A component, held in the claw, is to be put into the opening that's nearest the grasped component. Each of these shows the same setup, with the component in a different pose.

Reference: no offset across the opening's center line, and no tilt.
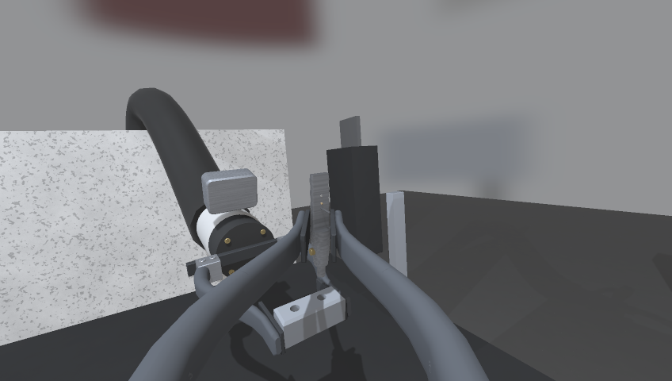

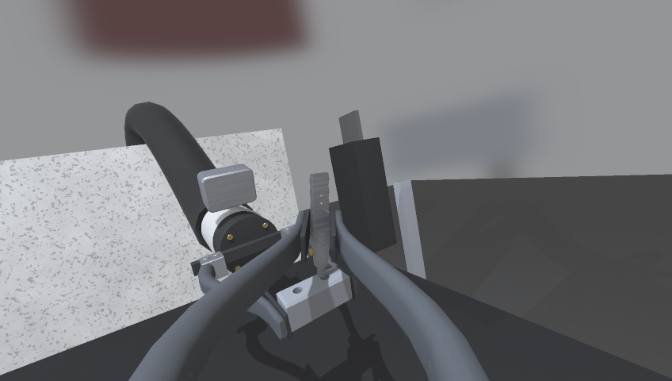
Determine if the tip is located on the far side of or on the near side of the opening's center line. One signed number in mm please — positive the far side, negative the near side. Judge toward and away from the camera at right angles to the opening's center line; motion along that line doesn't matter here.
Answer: +2

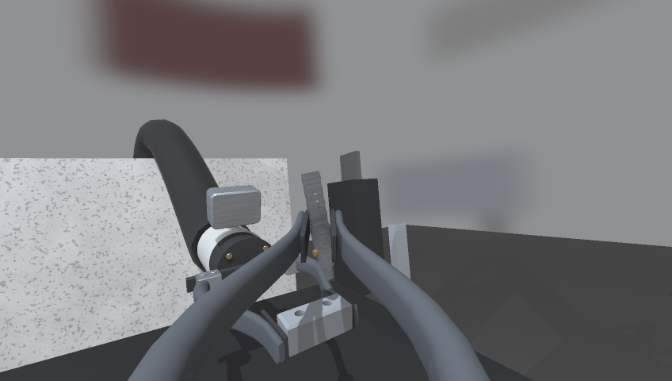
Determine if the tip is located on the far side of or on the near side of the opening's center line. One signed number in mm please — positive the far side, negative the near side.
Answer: 0

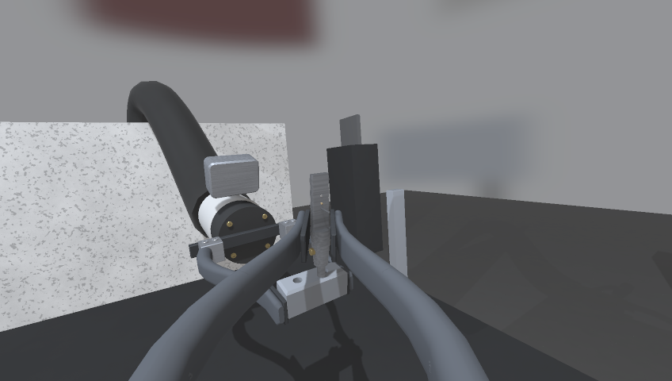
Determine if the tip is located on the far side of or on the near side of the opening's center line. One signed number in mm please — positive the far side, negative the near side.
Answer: -5
